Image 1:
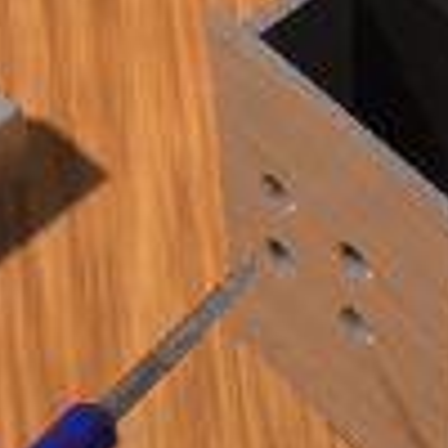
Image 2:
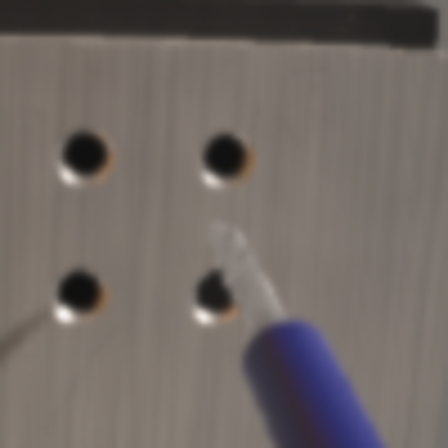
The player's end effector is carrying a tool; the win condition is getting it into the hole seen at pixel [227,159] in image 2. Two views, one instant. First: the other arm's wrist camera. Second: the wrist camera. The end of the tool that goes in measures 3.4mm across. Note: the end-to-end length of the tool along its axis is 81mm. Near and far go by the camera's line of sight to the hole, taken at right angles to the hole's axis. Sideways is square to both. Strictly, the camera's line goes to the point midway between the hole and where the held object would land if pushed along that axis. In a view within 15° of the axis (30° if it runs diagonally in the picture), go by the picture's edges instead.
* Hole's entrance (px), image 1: (276, 192)
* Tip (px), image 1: (255, 261)
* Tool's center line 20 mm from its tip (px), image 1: (150, 368)
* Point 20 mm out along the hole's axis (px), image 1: (157, 283)
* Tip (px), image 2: (214, 221)
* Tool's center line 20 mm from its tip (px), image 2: (259, 308)
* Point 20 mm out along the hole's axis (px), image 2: (274, 204)
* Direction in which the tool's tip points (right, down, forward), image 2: [0.00, -0.48, 0.88]
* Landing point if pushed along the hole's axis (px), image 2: (198, 202)
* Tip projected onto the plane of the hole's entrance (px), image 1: (301, 226)

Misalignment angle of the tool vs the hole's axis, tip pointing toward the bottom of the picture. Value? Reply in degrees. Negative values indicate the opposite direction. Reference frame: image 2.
-8

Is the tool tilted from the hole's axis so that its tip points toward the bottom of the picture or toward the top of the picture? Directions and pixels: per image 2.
Up

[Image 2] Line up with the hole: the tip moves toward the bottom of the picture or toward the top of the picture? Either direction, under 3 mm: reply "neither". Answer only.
Up

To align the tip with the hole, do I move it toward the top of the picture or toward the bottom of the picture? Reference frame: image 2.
Up

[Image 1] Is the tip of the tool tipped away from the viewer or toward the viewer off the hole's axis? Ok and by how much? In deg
4° away

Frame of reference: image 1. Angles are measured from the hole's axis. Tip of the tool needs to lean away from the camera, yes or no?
No
